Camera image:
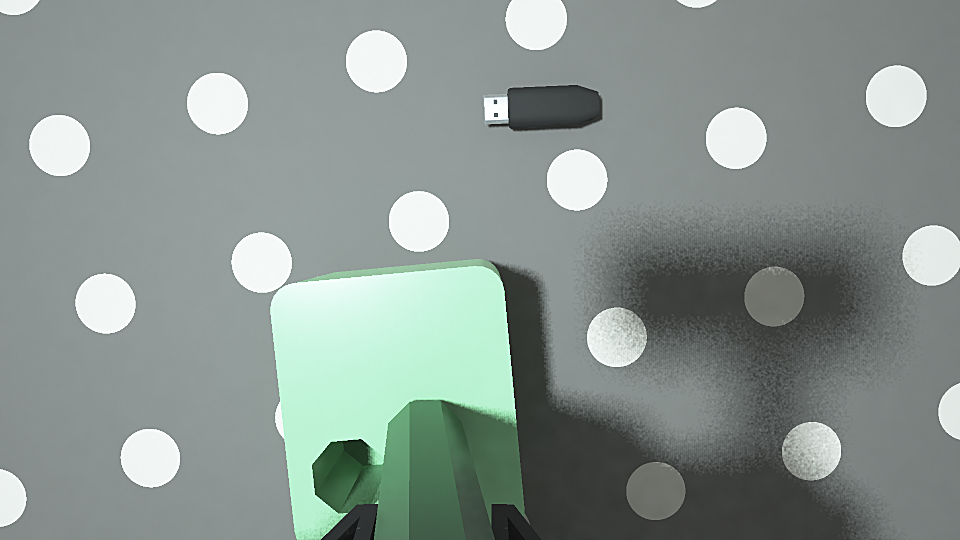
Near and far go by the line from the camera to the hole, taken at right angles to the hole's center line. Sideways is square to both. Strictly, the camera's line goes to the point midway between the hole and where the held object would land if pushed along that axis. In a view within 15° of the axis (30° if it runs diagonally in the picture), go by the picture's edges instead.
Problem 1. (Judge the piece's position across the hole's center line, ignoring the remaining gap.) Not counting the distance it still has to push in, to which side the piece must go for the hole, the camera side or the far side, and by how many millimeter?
To the far side, 16 mm.
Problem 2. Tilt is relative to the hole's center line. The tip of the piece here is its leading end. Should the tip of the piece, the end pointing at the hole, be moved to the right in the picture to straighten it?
Yes
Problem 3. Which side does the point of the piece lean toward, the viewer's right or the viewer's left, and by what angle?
The viewer's left, 5°
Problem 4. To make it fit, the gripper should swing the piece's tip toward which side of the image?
Right
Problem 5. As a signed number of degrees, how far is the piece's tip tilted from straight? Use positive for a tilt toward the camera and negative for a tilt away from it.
-3°
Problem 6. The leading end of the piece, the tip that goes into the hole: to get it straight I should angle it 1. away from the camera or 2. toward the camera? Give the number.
2
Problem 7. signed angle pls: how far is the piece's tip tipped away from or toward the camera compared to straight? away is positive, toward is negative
+3°
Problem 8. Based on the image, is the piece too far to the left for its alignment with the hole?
No
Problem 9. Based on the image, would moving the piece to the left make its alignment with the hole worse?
No
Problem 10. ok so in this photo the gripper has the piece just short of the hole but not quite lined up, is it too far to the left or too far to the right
too far to the right
